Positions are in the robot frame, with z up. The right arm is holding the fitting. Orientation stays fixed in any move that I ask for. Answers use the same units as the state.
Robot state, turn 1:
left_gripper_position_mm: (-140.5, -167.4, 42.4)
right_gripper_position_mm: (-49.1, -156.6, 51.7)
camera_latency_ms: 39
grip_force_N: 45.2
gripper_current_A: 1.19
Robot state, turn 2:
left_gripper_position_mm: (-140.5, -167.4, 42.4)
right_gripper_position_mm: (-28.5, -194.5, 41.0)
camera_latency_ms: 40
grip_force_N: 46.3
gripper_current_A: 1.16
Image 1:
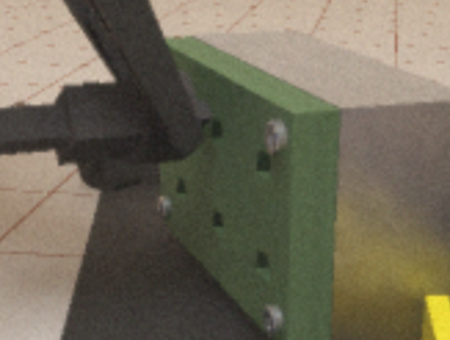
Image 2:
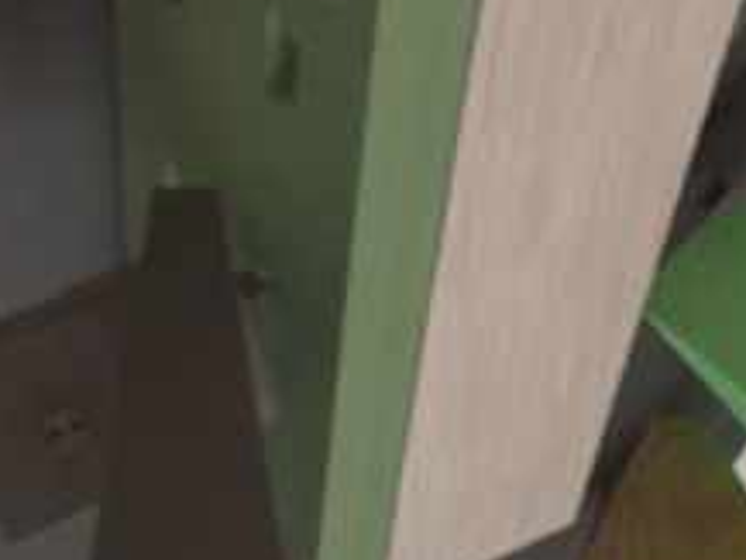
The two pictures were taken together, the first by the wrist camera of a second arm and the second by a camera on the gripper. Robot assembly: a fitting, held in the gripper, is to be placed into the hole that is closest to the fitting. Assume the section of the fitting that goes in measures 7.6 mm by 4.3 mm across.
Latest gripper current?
1.16 A
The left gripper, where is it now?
(-140.5, -167.4, 42.4)
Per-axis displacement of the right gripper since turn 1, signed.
(20.6, -37.9, -10.7)
